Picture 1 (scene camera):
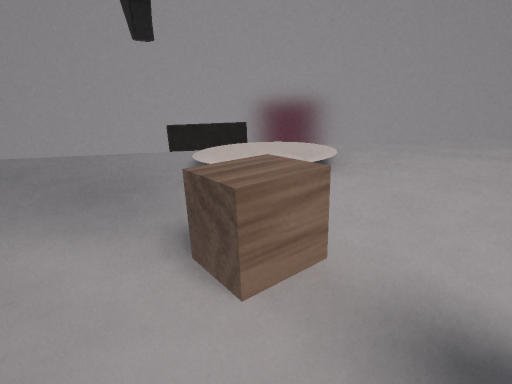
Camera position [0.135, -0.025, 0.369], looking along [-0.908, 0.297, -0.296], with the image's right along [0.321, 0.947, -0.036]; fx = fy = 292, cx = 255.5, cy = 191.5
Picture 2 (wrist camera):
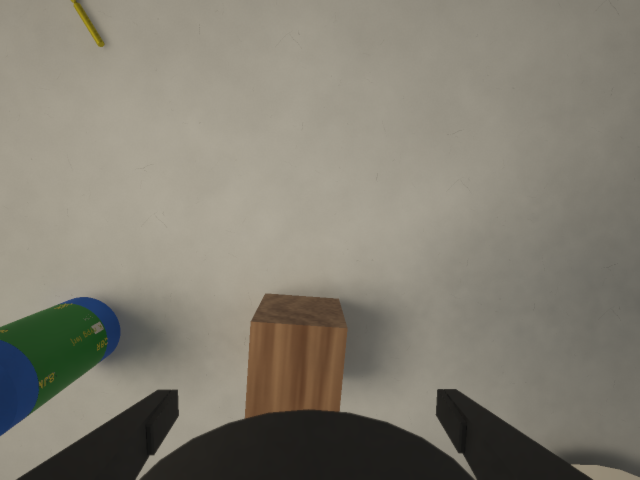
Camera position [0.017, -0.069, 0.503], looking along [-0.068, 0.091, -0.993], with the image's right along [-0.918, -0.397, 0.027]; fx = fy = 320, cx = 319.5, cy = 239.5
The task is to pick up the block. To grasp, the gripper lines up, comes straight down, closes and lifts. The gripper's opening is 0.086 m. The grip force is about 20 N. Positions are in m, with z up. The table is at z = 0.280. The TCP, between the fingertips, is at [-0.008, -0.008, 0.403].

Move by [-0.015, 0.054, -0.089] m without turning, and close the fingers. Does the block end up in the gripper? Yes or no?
Yes

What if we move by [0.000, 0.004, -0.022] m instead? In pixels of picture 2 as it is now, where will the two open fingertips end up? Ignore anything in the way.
[198, 375] and [411, 375]

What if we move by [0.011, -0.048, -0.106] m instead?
[257, 230] and [390, 232]

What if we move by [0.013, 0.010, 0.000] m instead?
[132, 413] and [390, 413]
